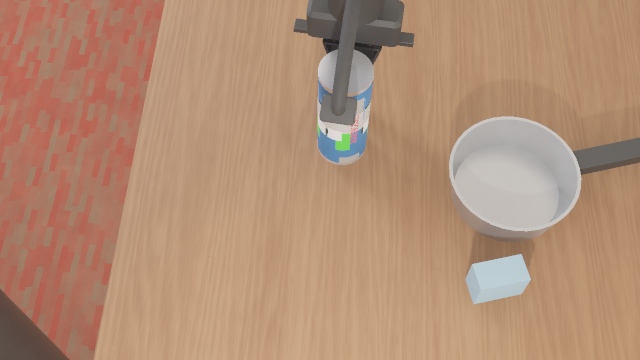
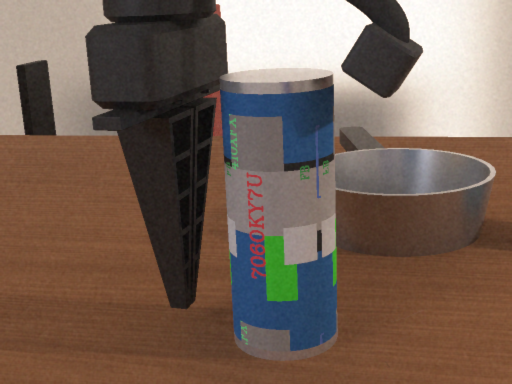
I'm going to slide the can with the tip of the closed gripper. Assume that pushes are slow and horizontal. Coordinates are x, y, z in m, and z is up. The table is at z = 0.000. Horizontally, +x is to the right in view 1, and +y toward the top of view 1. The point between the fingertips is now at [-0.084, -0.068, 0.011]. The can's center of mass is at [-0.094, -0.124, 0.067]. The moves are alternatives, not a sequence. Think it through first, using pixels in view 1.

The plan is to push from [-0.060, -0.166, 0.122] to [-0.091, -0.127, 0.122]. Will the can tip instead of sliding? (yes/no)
Center of mass: [343, 110]
Path: [382, 114] to [348, 81]
The push is 0.122 m up, and the edge of the base is 0.026 m past the center of mass.
Tipping takes table friction over about 0.2, and most tables have more.
Answer: yes

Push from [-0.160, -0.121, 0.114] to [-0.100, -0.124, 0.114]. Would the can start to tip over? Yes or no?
Center of mass: [343, 110]
Path: [277, 80] to [338, 82]
The push is 0.114 m up, and the edge of the base is 0.026 m past the center of mass.
Tipping takes table friction over about 0.2, and most tables have more.
Answer: Yes
